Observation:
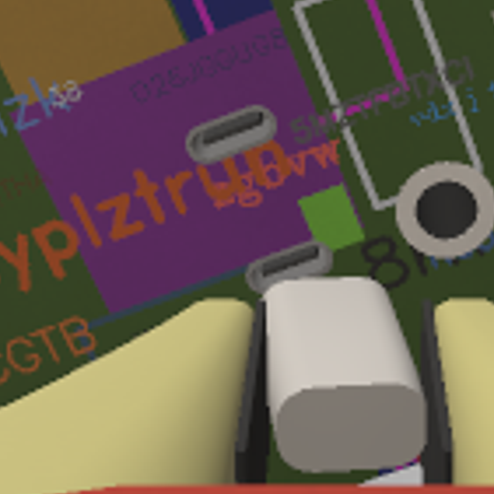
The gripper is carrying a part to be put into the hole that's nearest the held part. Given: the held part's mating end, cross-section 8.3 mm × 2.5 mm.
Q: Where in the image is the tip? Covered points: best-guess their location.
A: (317,289)

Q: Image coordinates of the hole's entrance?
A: (289,267)

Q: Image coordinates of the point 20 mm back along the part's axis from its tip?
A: (337,367)

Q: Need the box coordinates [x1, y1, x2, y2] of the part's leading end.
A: [278, 276, 356, 301]

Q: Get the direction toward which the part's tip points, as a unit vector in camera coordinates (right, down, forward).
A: [-0.12, -0.36, 0.93]

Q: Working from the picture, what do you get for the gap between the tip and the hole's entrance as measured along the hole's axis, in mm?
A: 9.4

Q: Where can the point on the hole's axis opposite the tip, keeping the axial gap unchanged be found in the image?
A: (286,301)

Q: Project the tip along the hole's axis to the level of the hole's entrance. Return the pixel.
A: (319,255)

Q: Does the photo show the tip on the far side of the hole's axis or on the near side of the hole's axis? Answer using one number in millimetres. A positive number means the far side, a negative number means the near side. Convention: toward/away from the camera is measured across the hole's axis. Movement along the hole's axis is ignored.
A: -1.6

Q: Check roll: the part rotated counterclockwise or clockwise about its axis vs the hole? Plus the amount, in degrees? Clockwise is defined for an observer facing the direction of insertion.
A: 21° clockwise

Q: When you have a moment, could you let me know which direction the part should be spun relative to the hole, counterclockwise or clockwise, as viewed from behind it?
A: Counterclockwise

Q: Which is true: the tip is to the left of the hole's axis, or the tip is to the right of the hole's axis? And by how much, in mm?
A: 3.2 mm right

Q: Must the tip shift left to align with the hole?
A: yes
